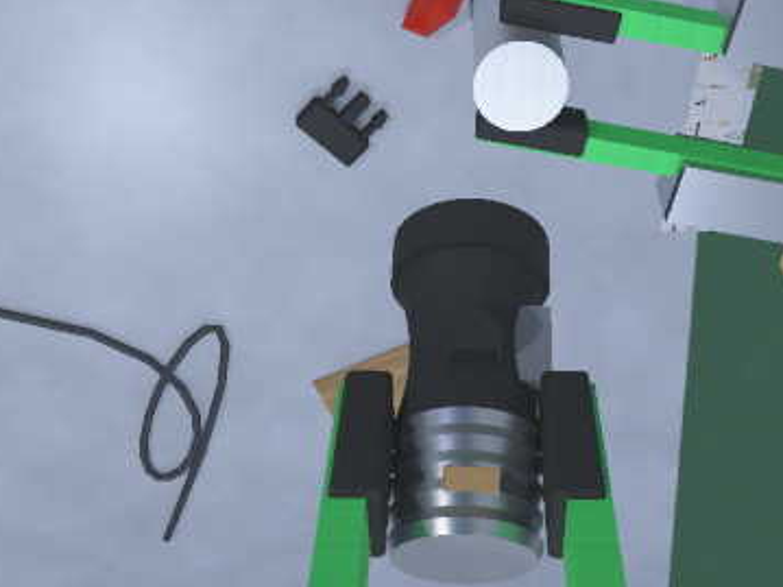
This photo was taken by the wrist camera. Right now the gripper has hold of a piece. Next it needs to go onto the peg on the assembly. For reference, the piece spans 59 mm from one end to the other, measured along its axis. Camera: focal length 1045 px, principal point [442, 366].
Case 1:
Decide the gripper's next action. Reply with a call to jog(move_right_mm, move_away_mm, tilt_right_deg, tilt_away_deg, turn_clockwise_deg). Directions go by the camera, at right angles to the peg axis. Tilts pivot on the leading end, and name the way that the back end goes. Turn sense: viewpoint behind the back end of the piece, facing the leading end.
jog(11.8, 1.1, 3, -22, 0)
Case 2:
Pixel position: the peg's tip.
[520, 87]
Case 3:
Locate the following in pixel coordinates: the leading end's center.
[471, 246]
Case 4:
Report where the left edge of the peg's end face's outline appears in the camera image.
[473, 90]
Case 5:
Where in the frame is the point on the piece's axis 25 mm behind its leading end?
[468, 366]
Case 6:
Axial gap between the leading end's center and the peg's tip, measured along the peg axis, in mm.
72.1 mm
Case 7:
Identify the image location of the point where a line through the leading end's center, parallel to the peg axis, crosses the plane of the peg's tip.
[470, 86]
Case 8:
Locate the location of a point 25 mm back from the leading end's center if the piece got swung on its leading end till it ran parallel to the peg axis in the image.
[471, 327]
